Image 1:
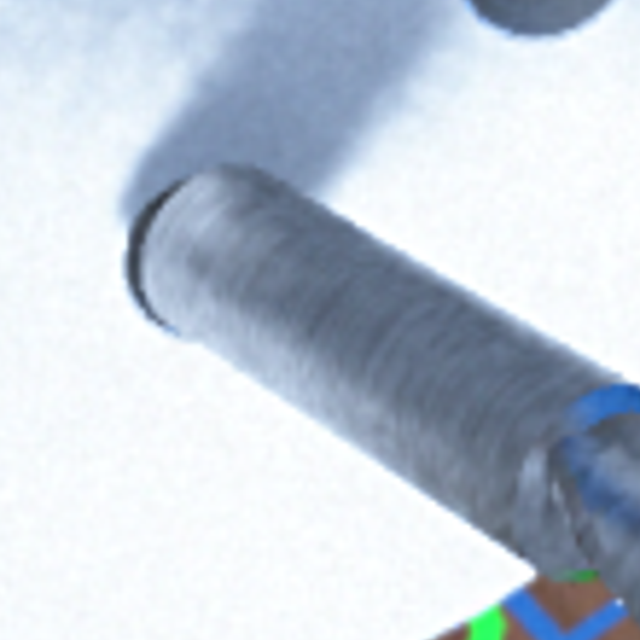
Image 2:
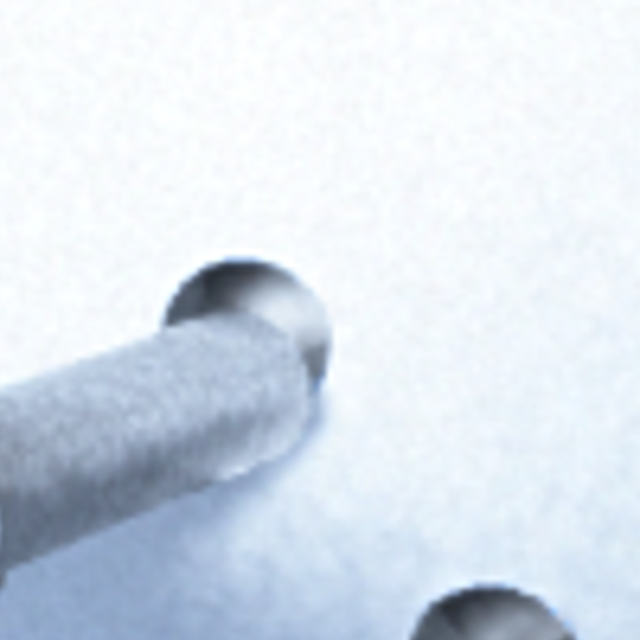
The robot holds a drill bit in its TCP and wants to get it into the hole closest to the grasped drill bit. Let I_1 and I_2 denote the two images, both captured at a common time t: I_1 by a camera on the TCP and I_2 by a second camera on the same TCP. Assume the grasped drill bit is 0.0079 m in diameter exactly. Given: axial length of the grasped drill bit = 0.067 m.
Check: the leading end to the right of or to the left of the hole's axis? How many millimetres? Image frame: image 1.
0.0 mm
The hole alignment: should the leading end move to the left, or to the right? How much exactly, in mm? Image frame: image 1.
0.0 mm
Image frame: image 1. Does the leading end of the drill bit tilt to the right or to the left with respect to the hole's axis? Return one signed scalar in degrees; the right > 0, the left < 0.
-21
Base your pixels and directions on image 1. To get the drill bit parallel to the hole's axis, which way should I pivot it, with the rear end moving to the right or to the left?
left
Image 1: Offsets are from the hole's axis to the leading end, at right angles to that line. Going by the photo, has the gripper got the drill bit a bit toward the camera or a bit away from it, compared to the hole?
A bit toward the camera, 1.9 mm.
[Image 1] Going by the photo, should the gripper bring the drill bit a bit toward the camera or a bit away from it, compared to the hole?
A bit away from the camera, 1.9 mm.
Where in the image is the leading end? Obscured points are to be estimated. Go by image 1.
(212, 244)
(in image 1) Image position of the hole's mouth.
(218, 258)
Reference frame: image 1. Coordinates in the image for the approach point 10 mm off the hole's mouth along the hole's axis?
(252, 356)
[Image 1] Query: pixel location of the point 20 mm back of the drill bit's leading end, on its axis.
(459, 397)
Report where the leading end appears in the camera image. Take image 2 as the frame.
(247, 383)
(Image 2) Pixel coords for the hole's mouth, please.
(244, 339)
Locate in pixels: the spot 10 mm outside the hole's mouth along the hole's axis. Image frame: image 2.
(218, 379)
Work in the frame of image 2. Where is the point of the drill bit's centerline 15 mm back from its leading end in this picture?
(92, 443)
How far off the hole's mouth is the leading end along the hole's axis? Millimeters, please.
2.2 mm
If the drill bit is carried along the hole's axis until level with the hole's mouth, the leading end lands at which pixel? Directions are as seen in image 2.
(252, 374)
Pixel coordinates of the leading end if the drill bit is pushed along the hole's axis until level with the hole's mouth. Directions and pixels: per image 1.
(205, 224)
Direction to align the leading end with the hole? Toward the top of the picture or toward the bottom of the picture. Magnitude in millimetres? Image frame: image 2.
1.8 mm up
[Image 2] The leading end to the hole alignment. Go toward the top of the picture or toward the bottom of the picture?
up
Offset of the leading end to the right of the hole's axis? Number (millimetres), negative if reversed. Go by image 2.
0.5
